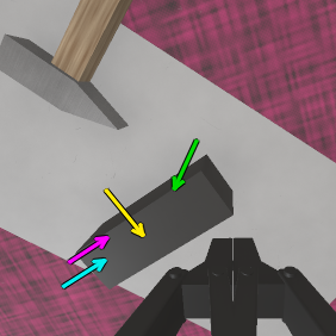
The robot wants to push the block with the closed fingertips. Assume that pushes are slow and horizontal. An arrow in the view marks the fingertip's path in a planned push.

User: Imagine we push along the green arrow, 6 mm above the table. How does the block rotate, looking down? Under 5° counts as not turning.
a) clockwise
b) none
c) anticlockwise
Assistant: a
